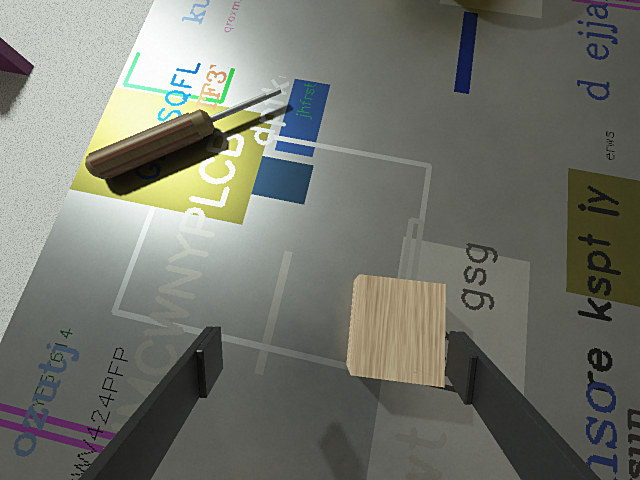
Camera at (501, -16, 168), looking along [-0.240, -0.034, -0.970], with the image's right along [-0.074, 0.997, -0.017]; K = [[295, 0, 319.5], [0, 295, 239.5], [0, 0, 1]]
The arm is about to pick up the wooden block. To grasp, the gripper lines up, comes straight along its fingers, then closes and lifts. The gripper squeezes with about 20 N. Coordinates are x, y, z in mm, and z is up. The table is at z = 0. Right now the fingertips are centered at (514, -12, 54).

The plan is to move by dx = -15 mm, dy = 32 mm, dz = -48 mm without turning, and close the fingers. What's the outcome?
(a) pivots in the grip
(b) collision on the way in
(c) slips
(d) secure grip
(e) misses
d

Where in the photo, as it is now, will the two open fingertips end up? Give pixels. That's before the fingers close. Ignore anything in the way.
(315, 311) and (470, 314)
